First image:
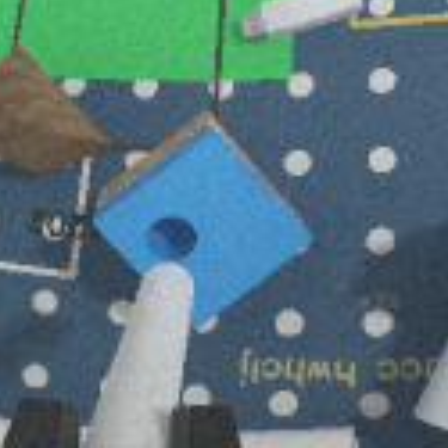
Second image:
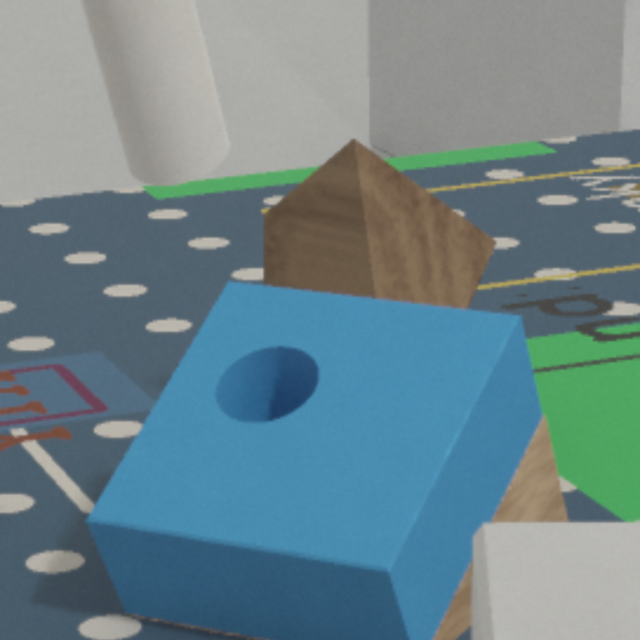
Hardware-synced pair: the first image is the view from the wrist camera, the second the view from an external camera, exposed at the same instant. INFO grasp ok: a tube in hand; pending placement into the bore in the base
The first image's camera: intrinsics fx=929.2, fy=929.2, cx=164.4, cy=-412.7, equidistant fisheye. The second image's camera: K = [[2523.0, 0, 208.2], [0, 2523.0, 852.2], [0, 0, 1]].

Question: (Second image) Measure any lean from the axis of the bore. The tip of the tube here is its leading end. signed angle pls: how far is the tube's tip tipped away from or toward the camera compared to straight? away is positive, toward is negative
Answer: -4°
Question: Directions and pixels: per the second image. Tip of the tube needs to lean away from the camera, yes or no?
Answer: Yes
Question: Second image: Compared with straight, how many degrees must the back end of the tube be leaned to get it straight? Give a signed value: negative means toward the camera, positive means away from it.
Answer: -4°
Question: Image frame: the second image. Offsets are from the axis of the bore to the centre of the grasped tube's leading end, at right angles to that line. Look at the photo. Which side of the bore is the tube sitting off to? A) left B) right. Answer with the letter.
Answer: A
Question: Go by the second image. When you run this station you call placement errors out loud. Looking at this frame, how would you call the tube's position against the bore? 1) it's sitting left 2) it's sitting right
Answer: 1
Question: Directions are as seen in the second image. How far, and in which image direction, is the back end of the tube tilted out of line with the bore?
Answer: 3° to the right
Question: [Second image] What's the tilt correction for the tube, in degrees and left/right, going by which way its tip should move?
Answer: 3° right
